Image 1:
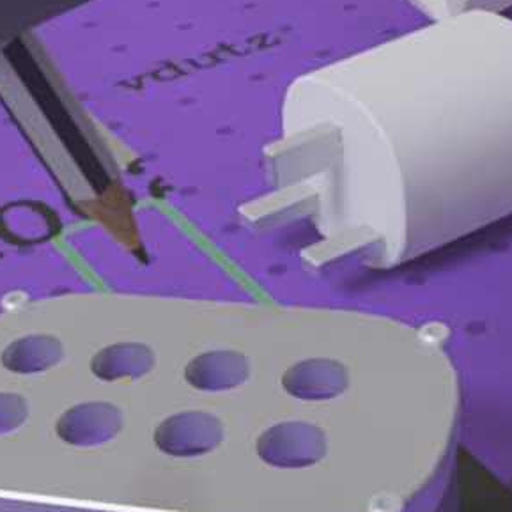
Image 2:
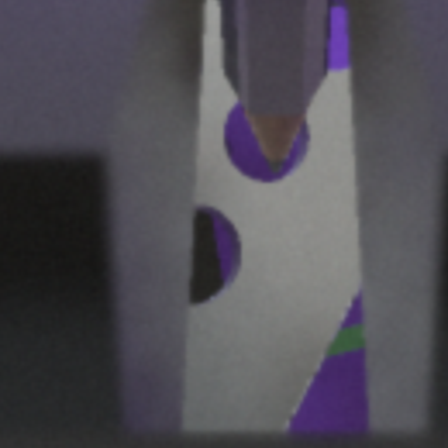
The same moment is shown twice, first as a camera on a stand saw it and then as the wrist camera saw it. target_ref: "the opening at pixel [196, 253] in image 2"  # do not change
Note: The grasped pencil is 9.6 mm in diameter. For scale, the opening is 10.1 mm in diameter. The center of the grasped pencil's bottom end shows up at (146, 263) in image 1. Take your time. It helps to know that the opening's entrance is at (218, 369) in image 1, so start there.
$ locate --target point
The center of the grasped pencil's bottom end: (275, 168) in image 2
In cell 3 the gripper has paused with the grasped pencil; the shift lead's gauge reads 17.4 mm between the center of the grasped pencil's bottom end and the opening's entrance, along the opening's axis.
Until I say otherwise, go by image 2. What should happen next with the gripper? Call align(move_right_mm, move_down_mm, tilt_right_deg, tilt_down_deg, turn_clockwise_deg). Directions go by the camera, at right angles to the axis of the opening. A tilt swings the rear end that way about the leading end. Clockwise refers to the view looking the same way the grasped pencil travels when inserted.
align(-5.7, 7.1, 10, 19, 0)
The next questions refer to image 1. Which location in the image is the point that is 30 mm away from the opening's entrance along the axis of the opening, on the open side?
(194, 194)
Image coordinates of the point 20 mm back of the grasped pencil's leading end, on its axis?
(87, 172)
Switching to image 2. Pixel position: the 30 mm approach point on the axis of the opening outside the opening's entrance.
(237, 236)
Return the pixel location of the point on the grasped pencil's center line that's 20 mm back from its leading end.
(275, 68)
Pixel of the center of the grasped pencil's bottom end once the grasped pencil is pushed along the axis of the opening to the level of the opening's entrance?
(248, 185)
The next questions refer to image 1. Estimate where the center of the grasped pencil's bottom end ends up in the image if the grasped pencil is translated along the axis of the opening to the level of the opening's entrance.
(161, 360)
